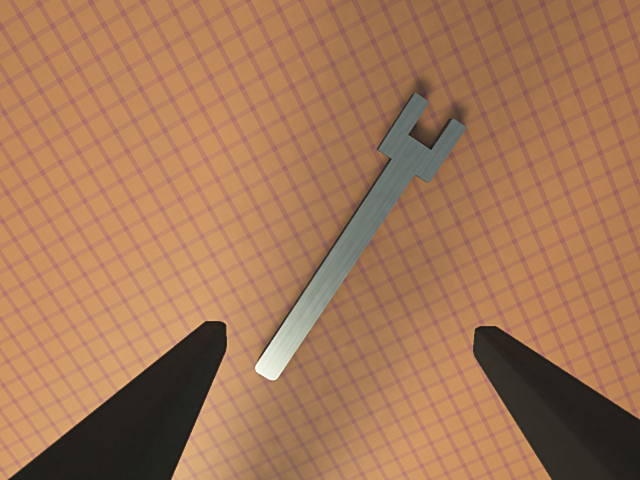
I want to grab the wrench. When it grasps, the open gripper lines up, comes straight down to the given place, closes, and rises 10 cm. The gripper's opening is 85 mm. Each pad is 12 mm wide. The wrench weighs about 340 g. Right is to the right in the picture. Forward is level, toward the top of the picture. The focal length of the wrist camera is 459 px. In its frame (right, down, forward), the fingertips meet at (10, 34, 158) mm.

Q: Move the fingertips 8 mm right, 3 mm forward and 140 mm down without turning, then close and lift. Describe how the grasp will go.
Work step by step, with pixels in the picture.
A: Open fingertips: (284, 240) and (417, 242)
Their height above the table: 13 mm
Way in: clear.
Between the pads: nothing. They close 2 mm short of it.
Answer: The fingers miss it, and close on air.

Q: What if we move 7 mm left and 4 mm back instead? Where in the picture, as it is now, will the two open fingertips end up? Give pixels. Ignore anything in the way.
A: (207, 346) and (452, 351)

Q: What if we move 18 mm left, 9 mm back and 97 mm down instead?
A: (231, 279) and (383, 281)

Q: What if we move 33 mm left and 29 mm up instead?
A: (88, 377) and (387, 382)

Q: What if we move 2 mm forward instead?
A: (225, 329) and (473, 333)

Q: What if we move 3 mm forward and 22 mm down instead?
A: (237, 304) and (456, 308)

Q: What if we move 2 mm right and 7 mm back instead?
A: (233, 354) and (478, 358)

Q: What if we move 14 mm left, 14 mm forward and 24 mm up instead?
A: (159, 324) and (455, 329)

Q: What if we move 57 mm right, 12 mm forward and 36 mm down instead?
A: (381, 272) and (586, 275)
